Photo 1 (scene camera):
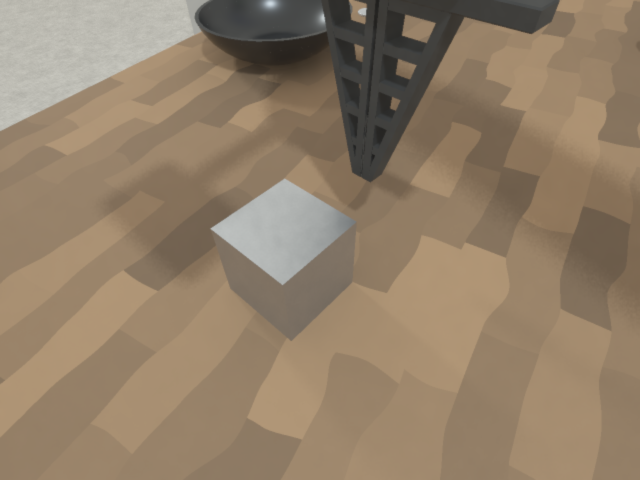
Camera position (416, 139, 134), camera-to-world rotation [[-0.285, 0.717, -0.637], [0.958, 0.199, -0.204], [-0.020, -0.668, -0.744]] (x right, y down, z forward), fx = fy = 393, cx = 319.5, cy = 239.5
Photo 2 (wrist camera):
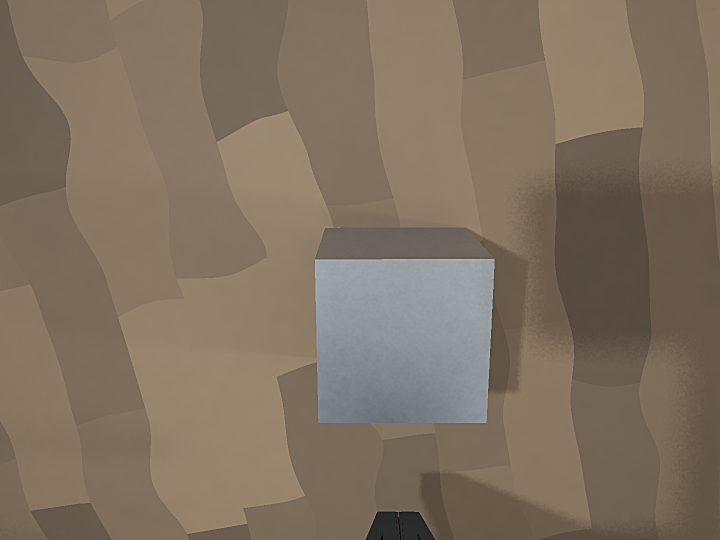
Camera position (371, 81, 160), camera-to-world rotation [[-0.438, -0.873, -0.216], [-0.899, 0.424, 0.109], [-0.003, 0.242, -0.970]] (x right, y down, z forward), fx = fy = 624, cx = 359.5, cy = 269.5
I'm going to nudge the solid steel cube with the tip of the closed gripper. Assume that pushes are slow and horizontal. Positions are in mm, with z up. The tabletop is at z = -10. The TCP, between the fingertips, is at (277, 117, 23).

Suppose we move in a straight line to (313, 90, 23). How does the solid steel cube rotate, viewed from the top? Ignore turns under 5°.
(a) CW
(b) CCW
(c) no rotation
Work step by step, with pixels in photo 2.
The push goes from (397, 525) to (435, 363).
In photo 2, it goes mostly up.
The center of mass is at (398, 316). Projected to the push's height, it's at (401, 334).
The push's line passes right of the center of mass.
Pushing up, right of the center of mass, turns it counterclockwise.
Answer: b
